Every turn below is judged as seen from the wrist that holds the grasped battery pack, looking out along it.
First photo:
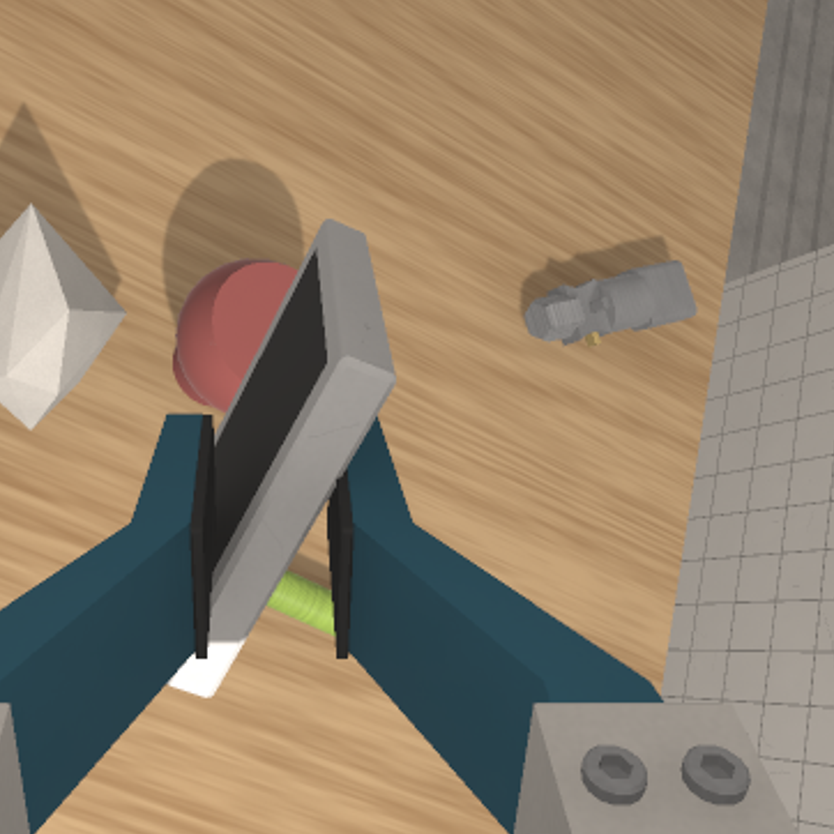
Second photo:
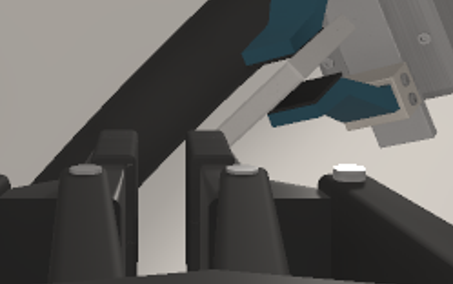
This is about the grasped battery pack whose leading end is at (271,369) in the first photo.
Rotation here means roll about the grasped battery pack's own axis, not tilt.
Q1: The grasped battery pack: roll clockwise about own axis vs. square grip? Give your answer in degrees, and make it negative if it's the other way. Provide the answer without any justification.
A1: 25
